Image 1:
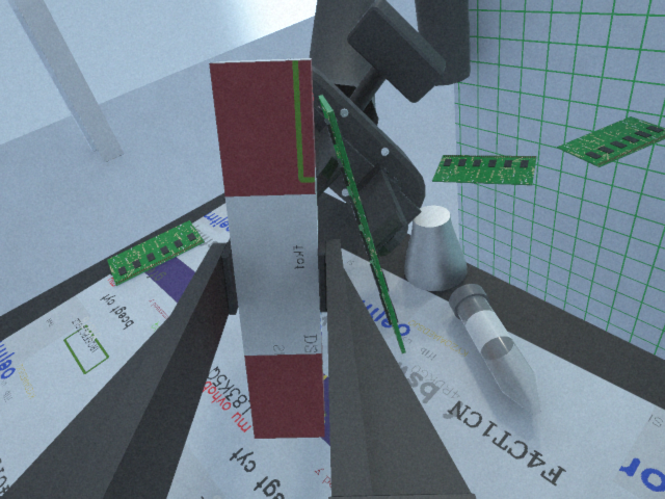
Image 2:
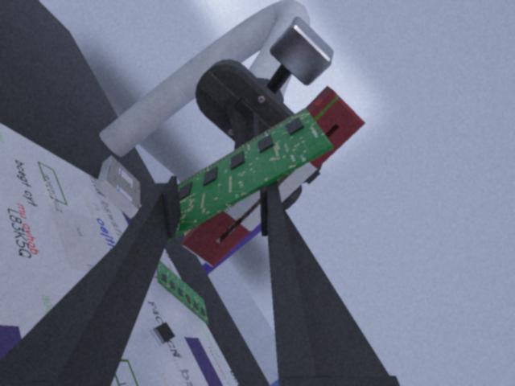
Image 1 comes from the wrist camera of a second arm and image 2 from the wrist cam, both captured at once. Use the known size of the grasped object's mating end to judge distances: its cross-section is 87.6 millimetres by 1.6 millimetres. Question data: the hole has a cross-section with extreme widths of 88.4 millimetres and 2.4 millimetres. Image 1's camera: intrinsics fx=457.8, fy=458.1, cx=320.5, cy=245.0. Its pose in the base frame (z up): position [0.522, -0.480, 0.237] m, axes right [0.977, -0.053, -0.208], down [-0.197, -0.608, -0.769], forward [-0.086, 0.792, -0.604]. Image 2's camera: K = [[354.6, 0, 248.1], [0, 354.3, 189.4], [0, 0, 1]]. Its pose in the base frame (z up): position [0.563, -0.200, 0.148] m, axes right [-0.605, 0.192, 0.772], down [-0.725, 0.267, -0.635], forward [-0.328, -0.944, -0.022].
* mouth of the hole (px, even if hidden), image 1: (275, 250)
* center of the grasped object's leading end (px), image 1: (371, 247)
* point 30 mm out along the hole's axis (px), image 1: (282, 216)
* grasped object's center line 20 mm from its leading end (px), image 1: (362, 224)
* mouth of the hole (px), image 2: (273, 188)
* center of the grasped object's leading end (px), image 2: (224, 157)
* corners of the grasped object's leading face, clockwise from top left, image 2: (154, 198), (300, 109), (302, 112), (156, 200)
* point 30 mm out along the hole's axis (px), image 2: (277, 216)
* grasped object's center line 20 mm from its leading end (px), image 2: (223, 175)
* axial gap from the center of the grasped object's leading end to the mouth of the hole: 5.4 mm
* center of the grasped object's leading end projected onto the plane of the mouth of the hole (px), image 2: (225, 154)
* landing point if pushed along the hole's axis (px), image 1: (373, 254)
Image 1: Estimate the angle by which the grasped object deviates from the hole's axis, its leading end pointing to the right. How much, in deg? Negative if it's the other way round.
3
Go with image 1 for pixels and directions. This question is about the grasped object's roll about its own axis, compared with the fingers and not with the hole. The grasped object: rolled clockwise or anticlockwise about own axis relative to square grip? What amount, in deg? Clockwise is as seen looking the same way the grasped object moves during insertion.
30 degrees anticlockwise
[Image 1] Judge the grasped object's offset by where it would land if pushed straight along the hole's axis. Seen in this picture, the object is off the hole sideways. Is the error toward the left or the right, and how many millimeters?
Toward the right, 30.2 mm
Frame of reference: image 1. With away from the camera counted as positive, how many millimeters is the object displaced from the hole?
1.9 mm
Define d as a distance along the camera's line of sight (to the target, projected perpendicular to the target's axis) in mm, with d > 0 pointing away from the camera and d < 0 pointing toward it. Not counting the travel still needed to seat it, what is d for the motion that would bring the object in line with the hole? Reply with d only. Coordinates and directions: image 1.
-1.9
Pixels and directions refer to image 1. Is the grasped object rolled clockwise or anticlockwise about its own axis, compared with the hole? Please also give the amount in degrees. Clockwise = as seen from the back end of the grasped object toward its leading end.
16 degrees clockwise
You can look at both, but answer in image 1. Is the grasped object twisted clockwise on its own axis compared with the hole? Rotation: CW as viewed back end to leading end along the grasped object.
yes
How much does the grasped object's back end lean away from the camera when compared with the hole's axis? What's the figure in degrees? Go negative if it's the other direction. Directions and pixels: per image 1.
0
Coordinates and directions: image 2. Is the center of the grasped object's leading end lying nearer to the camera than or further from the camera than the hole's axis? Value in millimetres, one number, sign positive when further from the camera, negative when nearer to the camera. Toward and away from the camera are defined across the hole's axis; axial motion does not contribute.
-18.5
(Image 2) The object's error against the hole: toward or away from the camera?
Toward
